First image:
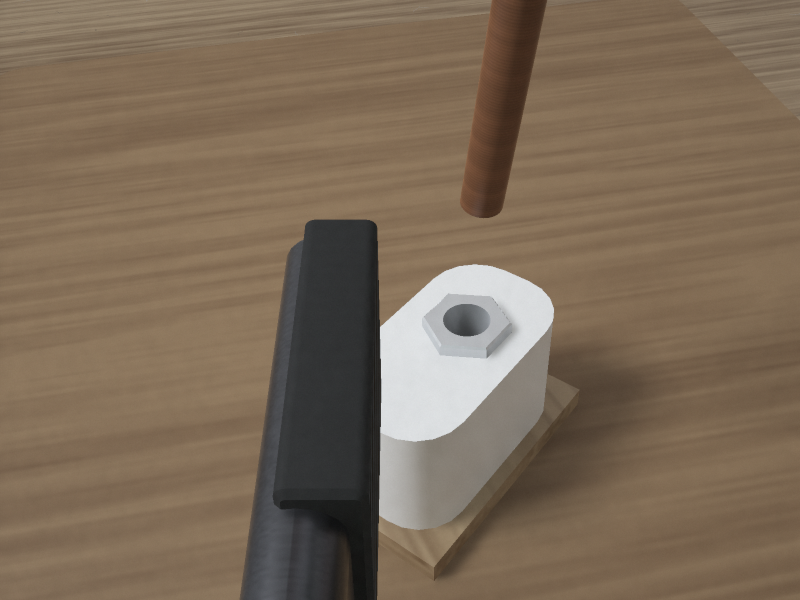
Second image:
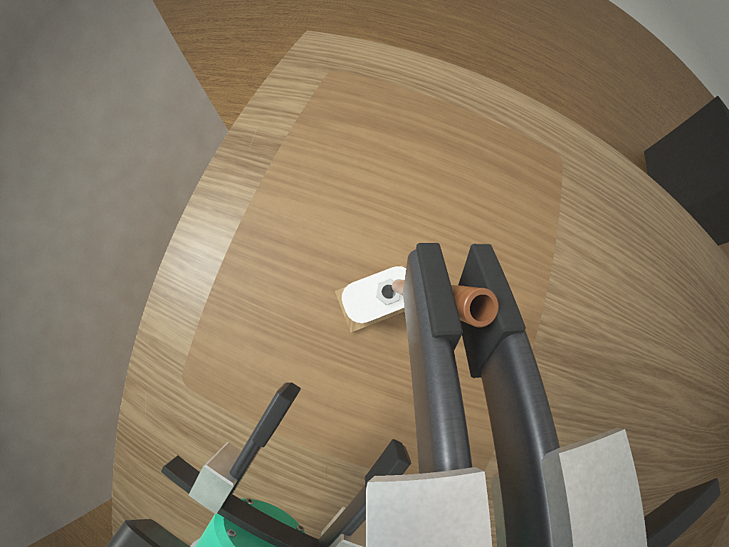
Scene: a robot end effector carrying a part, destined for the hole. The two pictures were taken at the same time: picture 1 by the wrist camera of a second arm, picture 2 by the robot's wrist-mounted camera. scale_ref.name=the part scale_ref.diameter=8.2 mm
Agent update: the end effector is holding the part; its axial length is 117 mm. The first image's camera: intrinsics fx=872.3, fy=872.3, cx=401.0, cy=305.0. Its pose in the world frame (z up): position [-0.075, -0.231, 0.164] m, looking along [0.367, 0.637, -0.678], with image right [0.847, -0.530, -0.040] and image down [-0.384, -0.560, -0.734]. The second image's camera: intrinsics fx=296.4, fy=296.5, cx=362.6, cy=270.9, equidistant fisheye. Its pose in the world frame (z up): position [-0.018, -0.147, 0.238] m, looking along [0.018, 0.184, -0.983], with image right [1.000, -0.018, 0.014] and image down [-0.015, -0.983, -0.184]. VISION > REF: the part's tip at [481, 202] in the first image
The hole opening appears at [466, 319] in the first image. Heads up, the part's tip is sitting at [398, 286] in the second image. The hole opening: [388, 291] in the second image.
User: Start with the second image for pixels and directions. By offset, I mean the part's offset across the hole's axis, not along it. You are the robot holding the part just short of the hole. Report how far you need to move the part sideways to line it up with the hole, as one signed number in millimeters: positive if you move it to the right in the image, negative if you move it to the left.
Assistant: -2.9 mm
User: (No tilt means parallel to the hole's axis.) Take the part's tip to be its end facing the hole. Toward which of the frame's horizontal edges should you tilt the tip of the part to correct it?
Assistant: Toward the bottom edge
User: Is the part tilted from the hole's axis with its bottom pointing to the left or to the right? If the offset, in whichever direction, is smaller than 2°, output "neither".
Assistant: neither
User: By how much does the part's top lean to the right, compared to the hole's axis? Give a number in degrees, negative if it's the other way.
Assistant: 1
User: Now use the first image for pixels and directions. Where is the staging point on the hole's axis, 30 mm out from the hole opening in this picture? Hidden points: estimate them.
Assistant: [468, 202]
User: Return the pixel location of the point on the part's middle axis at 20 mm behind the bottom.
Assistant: [497, 117]
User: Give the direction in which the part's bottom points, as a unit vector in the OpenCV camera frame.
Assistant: [-0.06, 0.63, 0.77]
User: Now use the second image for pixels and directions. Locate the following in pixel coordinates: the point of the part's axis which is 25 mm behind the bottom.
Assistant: [405, 288]
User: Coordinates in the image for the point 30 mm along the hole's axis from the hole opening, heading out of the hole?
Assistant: [393, 285]
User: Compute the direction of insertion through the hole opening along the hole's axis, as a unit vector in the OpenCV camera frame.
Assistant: [-0.01, 0.18, 0.98]
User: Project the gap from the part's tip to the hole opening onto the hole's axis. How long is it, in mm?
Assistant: 28.9 mm
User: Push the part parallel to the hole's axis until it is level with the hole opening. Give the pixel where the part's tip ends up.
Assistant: [393, 291]
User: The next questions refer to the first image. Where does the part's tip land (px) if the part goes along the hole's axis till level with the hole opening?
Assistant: [478, 314]
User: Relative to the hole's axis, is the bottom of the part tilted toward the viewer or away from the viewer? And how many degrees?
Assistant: 8° away
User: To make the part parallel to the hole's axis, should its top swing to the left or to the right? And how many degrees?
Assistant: 6° left
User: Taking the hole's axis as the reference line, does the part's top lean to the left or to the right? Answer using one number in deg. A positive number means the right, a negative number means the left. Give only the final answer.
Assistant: 6
